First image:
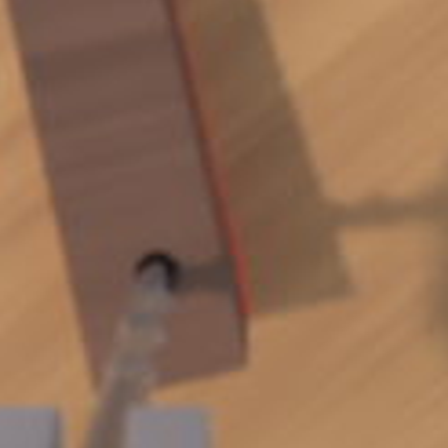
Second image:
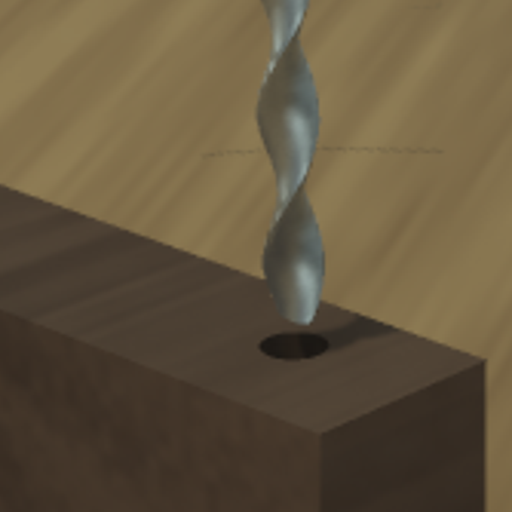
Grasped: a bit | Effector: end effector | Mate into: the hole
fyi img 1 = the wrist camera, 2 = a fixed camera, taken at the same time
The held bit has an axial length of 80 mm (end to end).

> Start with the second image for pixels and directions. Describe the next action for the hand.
It's lined up and straight, so slide it straight in.
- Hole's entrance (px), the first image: (157, 274)
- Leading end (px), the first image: (155, 283)
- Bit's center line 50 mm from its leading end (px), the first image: (116, 426)
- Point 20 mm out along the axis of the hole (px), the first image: (148, 321)
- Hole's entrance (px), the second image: (294, 345)
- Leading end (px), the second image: (295, 313)
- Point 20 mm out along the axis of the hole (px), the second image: (292, 141)
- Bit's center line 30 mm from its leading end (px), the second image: (283, 2)
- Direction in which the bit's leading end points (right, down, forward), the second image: [0.00, 0.96, 0.28]
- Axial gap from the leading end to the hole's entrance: 3 mm
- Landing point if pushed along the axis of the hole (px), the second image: (295, 347)
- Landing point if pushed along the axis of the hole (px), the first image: (157, 276)

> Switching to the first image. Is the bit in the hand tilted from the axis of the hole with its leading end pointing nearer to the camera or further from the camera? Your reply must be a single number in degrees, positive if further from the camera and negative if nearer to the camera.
1.0

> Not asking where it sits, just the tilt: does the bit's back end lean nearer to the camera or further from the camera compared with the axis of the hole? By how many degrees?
Nearer, 1.0°
